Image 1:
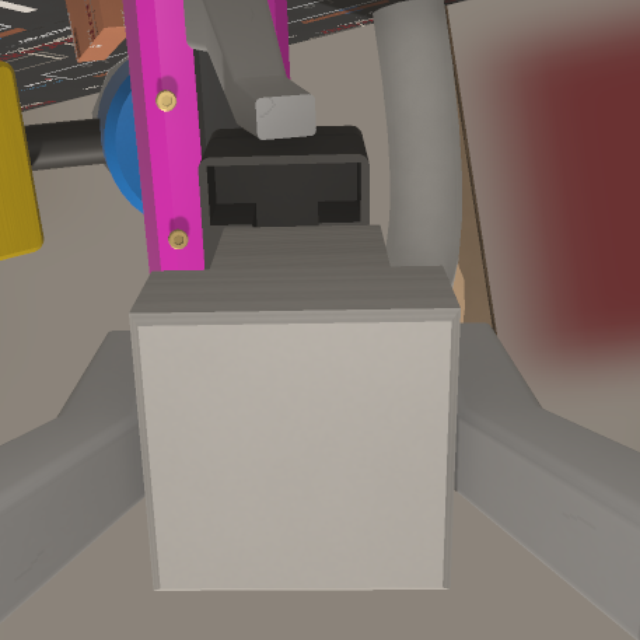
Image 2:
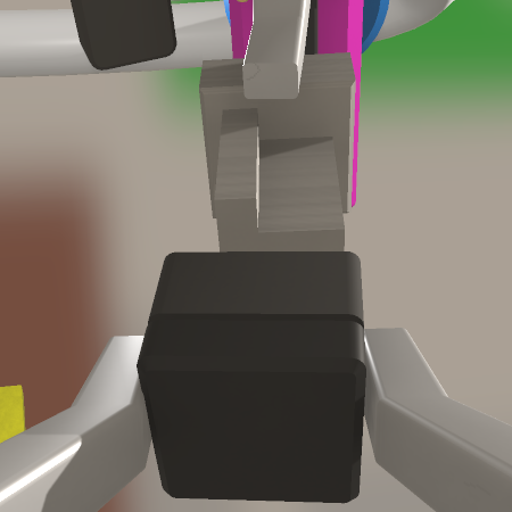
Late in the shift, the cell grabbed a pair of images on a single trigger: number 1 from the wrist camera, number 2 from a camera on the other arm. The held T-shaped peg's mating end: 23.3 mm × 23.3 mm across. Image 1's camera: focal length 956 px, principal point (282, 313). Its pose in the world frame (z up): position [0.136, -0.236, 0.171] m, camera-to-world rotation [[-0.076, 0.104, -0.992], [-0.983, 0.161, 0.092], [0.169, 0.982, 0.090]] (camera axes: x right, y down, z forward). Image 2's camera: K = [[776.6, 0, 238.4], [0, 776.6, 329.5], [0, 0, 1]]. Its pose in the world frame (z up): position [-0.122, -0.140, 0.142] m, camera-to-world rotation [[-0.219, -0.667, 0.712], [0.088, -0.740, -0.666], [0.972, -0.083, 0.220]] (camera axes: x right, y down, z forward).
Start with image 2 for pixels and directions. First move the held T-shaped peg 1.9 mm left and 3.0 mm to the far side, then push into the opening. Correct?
Not yet. That move goes the wrong way. Tilt the held T-shaped peg's tail end 3° right, pivoting on its tip. Move the held T-shaped peg 1.9 mm left and 3.0 mm to the near side. Then slide it straight in.
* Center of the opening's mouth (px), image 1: (285, 237)
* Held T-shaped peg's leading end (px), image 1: (303, 300)
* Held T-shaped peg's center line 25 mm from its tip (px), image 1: (301, 363)
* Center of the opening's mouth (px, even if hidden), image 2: (264, 326)
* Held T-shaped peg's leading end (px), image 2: (281, 250)
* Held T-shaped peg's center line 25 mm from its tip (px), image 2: (280, 180)
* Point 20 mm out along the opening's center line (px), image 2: (271, 253)
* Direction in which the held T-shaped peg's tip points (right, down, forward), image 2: [-0.03, 0.67, -0.74]
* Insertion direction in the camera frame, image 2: [-0.08, 0.66, -0.75]
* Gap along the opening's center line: 25.4 mm
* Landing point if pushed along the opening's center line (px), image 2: (275, 341)
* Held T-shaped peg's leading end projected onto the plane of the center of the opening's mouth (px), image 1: (303, 245)
